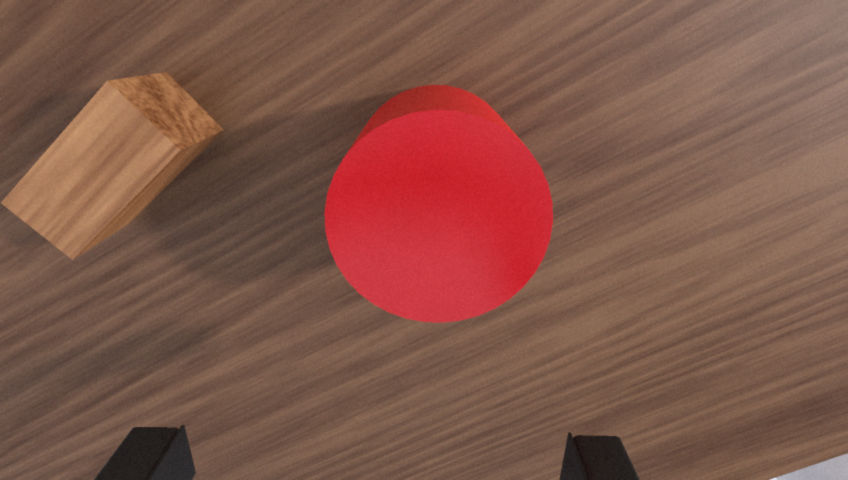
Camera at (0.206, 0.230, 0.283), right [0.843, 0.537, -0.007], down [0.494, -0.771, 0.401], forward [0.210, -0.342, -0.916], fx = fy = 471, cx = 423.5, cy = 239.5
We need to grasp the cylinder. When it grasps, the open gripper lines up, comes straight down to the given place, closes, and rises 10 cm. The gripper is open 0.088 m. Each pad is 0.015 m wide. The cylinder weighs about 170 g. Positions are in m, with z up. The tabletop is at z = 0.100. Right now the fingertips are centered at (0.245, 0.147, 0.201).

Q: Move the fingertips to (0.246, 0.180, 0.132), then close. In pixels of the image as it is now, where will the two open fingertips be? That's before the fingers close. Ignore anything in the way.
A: (317, 230) and (570, 235)

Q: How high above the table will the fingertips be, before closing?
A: 0.032 m

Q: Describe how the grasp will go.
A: It's held firmly, and lifts cleanly.

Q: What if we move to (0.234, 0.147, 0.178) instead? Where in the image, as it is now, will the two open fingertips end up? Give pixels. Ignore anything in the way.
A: (190, 363) and (508, 369)

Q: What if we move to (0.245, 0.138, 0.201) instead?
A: (176, 472) and (539, 479)
